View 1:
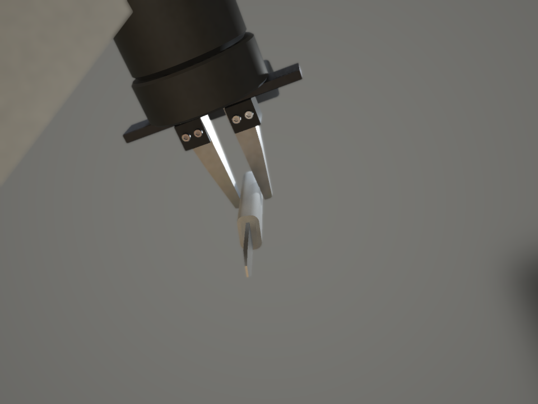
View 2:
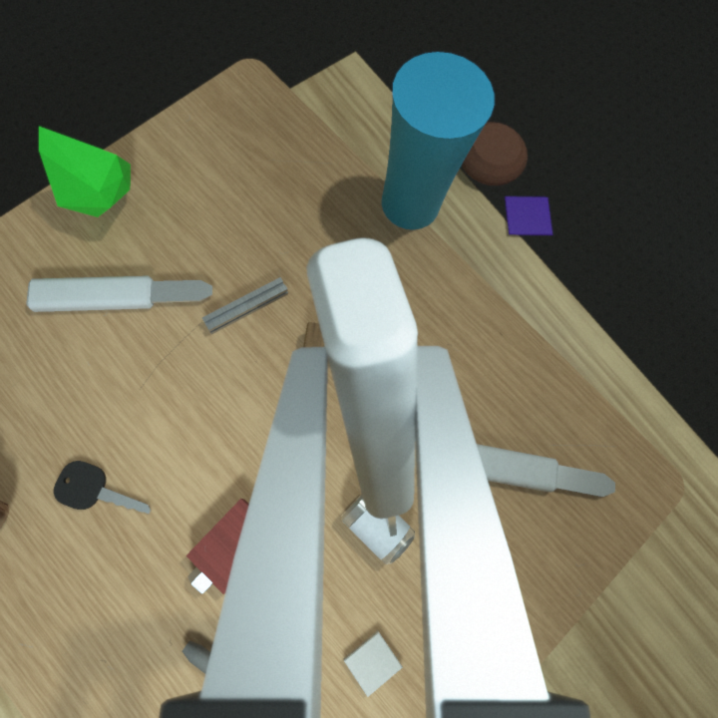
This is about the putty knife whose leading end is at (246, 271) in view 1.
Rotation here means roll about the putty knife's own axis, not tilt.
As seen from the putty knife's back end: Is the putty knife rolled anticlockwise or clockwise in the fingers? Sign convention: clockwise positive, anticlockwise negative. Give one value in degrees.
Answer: -14
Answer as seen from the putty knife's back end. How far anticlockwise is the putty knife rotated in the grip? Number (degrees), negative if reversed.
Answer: 14
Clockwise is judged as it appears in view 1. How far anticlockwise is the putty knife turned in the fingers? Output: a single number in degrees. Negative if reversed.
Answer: -14
